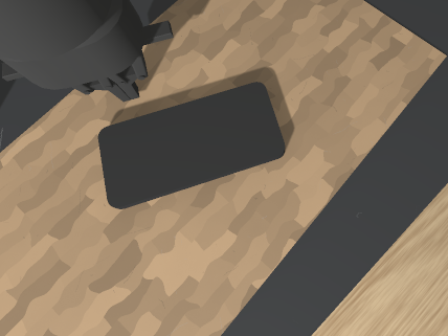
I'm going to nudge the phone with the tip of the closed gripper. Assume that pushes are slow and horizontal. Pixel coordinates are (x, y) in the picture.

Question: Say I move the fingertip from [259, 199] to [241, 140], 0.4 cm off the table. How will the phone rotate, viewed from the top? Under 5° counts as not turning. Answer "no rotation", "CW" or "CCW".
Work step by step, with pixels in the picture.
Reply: In the picture, it goes mostly up.
The center of mass is at [192, 142].
The push's line passes right of the center of mass.
Pushing up, right of the center of mass, turns it counterclockwise.
Answer: CCW
